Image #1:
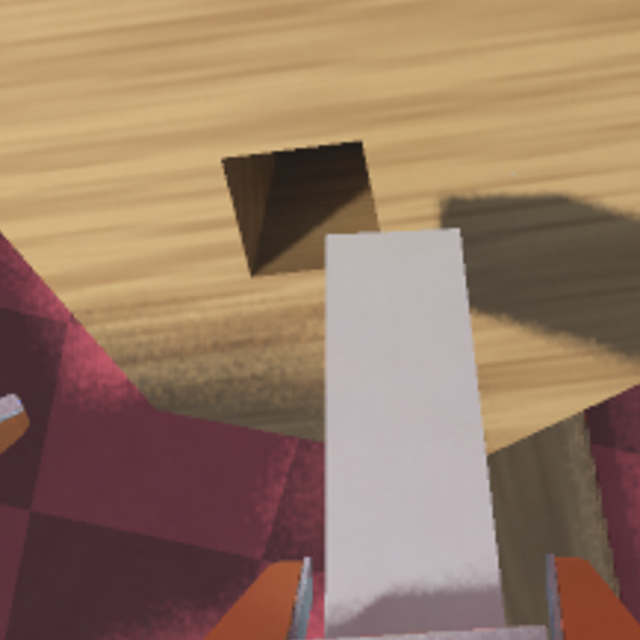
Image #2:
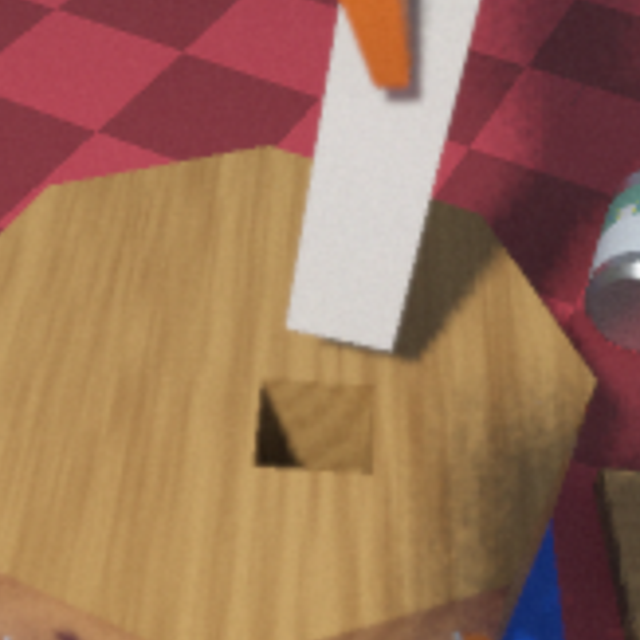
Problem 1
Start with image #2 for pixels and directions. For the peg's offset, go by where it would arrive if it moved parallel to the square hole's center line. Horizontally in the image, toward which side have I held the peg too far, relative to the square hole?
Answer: The right.
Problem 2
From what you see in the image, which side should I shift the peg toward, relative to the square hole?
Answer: The left
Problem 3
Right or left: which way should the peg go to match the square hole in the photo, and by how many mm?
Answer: Left, 2.7 mm
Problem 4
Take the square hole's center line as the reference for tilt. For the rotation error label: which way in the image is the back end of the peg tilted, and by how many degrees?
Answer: Right, 4.6°
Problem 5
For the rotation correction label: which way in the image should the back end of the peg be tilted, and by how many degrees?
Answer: Left, 4.6°
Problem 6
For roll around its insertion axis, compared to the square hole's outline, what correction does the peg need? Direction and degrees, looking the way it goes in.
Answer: Counterclockwise 7.6°
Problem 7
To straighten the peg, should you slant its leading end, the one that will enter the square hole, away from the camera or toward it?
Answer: away
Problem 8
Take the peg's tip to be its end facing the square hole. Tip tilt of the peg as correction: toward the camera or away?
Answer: As correction, the tip should be tilted 3.4° away from the camera.
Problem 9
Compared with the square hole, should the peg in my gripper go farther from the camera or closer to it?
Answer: It should go closer to the camera.
